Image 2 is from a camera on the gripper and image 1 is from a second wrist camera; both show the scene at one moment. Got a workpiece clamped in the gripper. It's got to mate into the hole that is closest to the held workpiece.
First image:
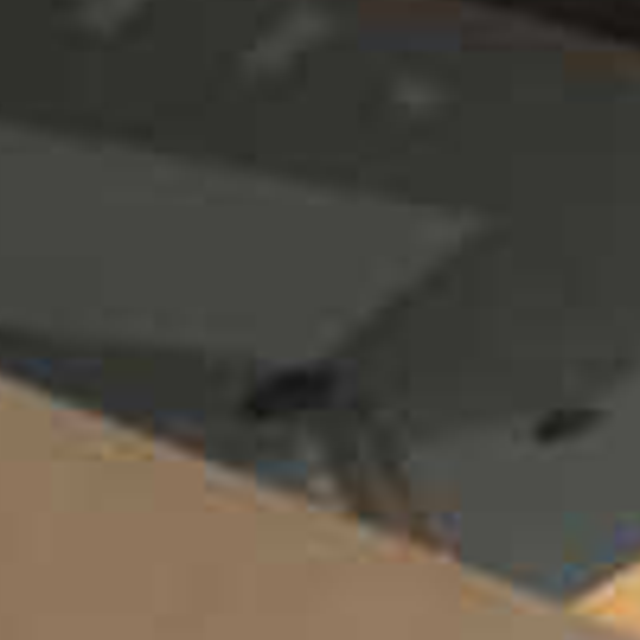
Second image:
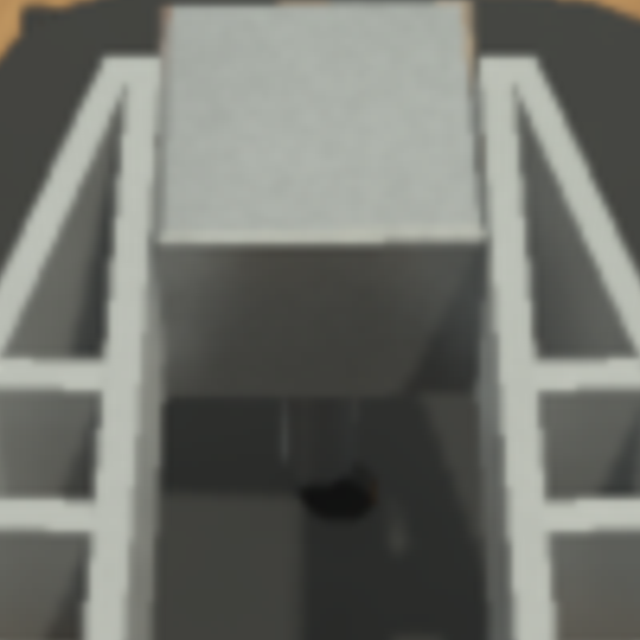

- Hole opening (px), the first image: [288, 394]
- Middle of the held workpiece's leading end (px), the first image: [334, 419]
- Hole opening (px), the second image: [338, 489]
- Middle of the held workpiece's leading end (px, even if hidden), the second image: [319, 459]
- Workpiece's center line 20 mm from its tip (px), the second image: [319, 275]
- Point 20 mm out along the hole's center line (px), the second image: [374, 312]
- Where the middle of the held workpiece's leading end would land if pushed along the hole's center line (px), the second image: [316, 475]
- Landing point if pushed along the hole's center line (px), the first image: [321, 381]
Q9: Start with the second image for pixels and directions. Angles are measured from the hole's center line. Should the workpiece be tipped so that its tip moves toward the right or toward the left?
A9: Its tip should move toward the left.
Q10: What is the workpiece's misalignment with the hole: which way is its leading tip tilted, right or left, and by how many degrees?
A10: Right, 5 degrees
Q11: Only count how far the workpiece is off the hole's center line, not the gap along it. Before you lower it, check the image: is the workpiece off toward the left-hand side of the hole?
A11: Yes
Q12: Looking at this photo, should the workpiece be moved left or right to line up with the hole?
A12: It should be moved right.
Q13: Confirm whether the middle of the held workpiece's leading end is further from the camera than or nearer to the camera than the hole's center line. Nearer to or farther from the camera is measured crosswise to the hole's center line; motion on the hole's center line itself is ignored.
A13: Further
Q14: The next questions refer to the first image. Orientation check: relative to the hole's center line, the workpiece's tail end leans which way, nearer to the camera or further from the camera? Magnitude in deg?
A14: 3° nearer
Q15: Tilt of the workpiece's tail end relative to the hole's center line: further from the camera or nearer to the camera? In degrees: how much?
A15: 3° nearer
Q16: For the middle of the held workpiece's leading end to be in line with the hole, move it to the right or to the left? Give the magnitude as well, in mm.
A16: 2 mm left
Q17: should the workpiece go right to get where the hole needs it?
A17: no
